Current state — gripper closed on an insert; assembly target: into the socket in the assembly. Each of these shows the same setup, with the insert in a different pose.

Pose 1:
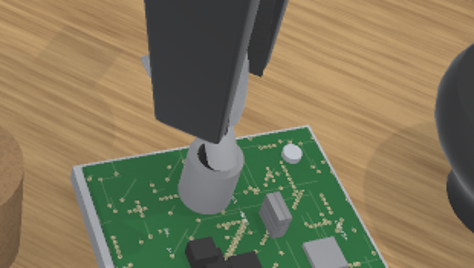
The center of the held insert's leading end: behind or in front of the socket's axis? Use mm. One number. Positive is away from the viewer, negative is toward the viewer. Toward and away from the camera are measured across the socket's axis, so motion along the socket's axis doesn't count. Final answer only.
-3.1
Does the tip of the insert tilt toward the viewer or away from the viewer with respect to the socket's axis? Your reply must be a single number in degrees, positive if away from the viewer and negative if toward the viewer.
-4
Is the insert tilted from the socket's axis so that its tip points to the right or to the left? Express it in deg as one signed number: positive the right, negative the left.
20

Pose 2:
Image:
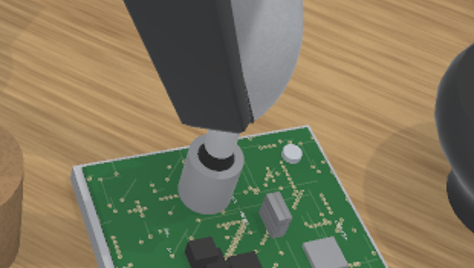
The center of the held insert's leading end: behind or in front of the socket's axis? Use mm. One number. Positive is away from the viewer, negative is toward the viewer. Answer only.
0.0
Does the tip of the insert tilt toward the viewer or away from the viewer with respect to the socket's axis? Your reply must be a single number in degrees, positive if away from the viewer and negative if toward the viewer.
0
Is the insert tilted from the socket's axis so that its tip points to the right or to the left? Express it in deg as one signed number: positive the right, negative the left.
0

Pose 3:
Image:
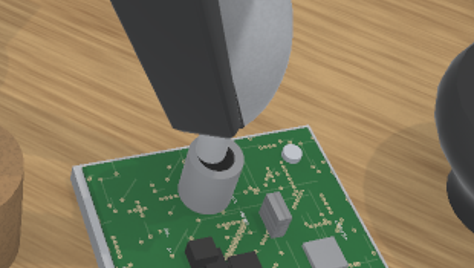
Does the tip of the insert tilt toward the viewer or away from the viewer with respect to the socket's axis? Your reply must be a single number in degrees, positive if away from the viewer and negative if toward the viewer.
0
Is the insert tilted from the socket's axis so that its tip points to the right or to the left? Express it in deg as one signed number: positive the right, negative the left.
0

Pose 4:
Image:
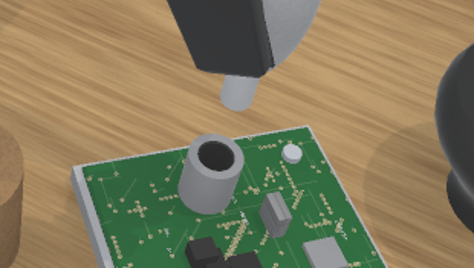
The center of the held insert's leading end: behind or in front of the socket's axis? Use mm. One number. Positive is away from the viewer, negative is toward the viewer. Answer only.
0.2
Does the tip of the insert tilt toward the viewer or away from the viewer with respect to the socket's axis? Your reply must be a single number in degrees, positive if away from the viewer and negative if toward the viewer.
0
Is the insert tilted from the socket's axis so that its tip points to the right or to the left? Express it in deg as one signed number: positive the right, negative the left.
0

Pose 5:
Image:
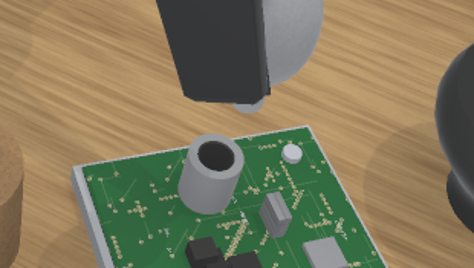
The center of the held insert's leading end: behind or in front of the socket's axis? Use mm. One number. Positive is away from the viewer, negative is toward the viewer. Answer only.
-2.3
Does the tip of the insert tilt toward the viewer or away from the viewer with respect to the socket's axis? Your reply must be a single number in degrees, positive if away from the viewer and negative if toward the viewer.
16
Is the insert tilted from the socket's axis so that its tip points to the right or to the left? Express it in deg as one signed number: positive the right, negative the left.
2

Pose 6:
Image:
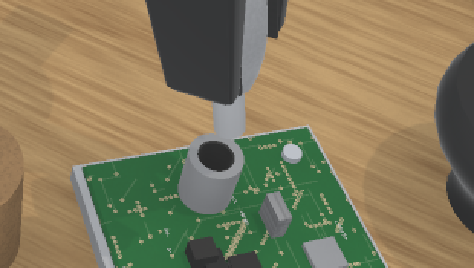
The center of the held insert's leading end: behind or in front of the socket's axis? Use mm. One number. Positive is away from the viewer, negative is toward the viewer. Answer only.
-1.4
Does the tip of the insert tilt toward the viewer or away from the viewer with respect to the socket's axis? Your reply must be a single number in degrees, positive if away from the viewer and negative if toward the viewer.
-3
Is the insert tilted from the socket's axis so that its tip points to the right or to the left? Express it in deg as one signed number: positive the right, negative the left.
16

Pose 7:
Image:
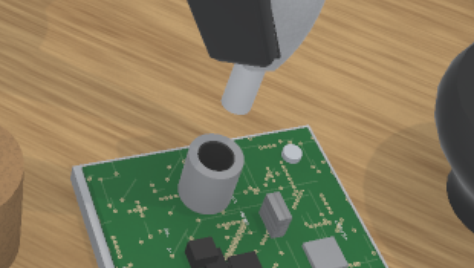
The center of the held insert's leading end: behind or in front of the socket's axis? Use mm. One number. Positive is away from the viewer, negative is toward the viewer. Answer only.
8.1
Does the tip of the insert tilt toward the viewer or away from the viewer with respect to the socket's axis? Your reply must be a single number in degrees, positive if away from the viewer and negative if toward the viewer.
-13
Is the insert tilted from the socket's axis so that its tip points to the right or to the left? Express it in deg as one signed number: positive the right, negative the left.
-2

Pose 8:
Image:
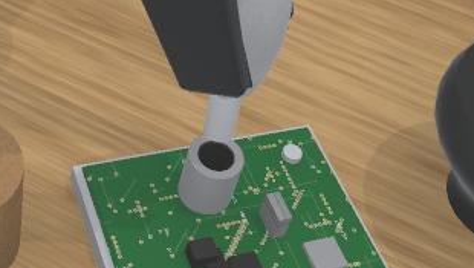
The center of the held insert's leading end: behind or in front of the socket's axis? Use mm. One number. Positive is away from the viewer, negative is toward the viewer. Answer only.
0.3
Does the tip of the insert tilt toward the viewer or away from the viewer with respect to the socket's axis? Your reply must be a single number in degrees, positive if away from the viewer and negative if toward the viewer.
-11
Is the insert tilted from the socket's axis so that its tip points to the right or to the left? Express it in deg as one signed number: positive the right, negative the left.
5
